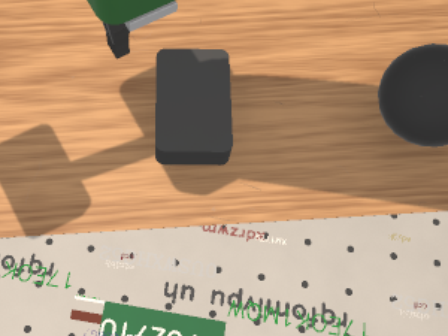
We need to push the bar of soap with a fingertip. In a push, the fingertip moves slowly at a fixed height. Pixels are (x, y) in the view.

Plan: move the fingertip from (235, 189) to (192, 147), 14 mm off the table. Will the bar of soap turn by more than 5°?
Yes.
